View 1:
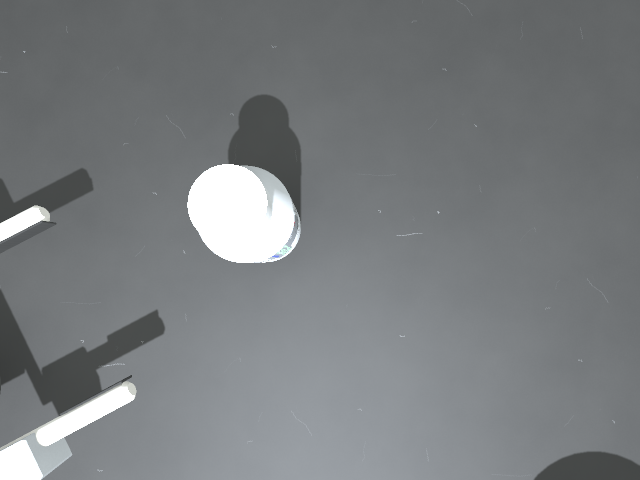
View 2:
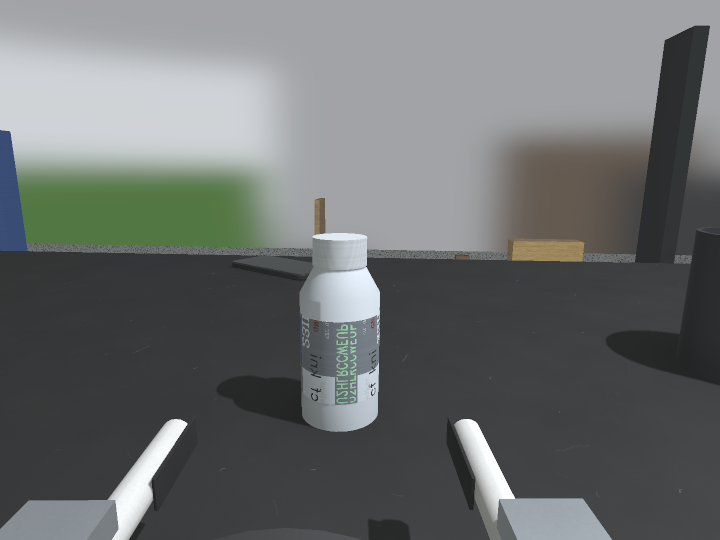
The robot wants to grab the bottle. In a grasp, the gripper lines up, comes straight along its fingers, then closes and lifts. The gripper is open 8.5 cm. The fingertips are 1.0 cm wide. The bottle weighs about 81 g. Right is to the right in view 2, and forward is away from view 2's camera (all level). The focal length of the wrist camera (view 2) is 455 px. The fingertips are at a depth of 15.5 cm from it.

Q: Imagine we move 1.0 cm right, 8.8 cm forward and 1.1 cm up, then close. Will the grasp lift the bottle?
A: Yes.
